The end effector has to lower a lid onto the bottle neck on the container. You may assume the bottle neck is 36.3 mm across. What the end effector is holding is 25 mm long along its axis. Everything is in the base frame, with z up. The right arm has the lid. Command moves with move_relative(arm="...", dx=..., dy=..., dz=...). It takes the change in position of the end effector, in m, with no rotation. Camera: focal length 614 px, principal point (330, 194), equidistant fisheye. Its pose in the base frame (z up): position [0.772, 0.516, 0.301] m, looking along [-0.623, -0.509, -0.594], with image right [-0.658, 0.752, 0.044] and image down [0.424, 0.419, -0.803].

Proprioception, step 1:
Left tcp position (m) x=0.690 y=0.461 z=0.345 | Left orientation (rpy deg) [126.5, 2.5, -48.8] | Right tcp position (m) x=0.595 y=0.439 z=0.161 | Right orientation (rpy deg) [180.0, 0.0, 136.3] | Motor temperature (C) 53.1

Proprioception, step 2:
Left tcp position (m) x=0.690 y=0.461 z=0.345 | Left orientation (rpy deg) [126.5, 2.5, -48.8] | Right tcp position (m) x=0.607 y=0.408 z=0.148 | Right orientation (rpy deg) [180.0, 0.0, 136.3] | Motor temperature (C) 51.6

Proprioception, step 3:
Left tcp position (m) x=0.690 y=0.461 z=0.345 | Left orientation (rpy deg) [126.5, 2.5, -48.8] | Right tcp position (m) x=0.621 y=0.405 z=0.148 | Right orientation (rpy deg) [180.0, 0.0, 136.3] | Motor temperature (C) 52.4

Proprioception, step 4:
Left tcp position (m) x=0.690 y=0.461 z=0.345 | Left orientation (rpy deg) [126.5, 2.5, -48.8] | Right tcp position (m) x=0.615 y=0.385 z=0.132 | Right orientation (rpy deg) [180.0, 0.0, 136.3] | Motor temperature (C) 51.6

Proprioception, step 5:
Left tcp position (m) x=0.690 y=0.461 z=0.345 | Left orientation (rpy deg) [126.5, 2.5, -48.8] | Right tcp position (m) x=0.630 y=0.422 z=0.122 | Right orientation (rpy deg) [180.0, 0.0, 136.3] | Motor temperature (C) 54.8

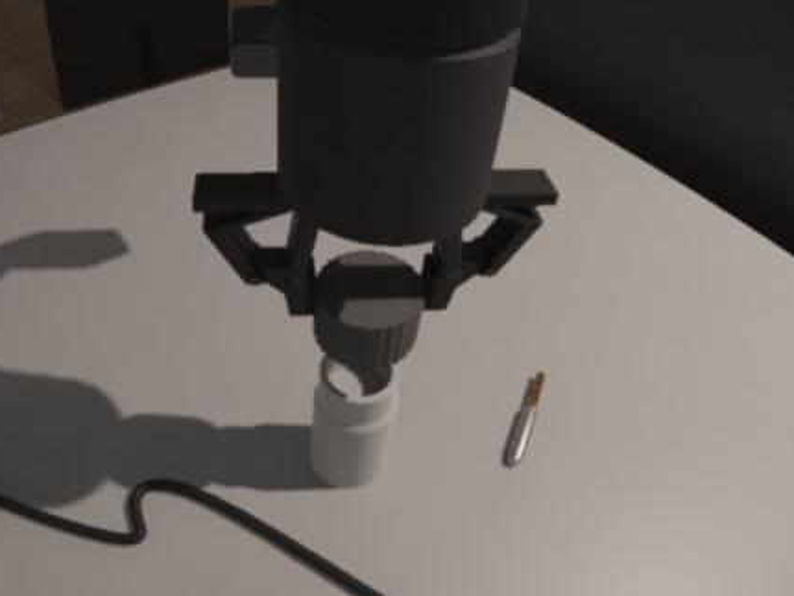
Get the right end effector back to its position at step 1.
move_relative(arm="right", dx=-0.035, dy=0.017, dz=0.039)
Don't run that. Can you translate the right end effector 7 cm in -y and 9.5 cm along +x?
move_relative(arm="right", dx=0.095, dy=-0.070, dz=0.000)
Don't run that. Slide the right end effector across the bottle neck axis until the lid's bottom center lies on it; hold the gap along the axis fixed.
move_relative(arm="right", dx=0.000, dy=0.000, dz=0.000)
